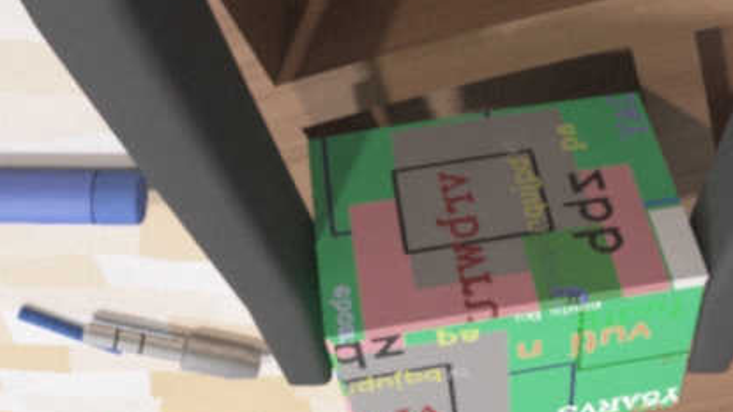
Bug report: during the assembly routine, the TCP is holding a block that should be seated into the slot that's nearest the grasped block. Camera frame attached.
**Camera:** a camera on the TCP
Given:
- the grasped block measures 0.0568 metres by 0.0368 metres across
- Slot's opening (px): (492, 158)
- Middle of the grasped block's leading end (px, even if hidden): (477, 183)
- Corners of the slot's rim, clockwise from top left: (300, 128), (630, 44), (665, 190), (380, 253)
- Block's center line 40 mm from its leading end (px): (519, 364)
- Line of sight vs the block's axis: 47°
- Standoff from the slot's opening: 6.6 mm
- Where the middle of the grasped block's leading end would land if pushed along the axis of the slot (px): (476, 157)
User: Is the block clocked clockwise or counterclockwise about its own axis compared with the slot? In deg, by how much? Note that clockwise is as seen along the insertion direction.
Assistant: Clockwise, 15°
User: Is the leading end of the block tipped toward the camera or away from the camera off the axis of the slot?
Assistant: Away
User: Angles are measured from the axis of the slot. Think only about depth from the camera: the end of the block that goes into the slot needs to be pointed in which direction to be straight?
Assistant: Toward the camera
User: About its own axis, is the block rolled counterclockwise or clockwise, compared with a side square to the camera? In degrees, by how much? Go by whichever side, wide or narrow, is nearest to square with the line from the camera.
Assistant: Clockwise, 6°
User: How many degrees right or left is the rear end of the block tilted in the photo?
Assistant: 7° right.
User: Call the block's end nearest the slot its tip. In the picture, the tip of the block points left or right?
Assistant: left
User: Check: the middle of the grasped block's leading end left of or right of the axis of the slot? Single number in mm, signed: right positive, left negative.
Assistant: -3.0
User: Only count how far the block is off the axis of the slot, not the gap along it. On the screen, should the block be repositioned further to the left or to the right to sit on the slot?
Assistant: It should be repositioned further to the right.
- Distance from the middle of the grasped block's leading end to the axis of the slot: 3.0 mm
